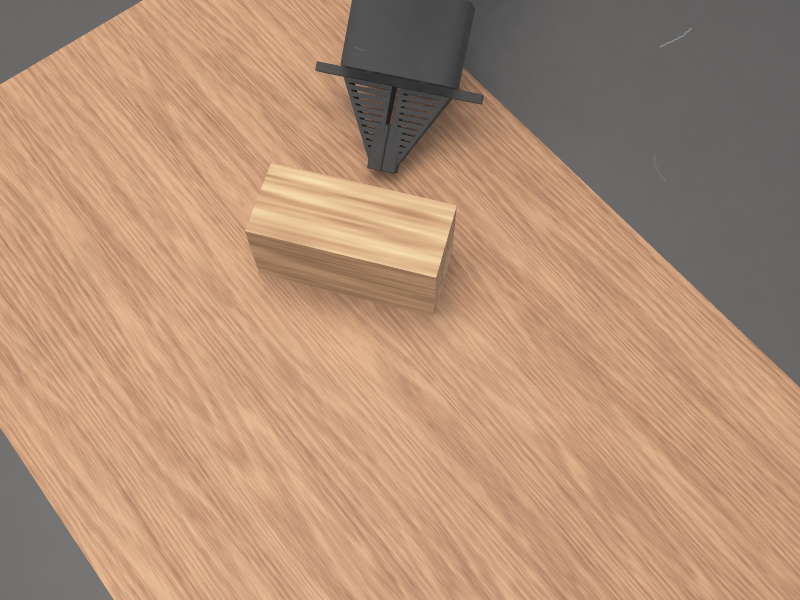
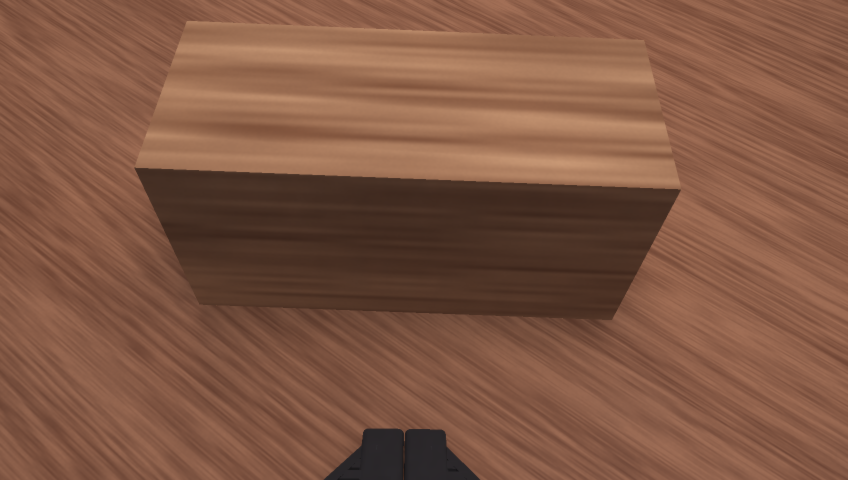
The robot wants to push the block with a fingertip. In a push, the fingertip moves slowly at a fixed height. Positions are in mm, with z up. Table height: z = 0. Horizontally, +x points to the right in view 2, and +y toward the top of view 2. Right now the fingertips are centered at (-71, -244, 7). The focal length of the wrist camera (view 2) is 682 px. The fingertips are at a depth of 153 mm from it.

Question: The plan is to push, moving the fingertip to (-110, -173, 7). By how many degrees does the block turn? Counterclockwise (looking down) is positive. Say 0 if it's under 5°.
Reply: -30
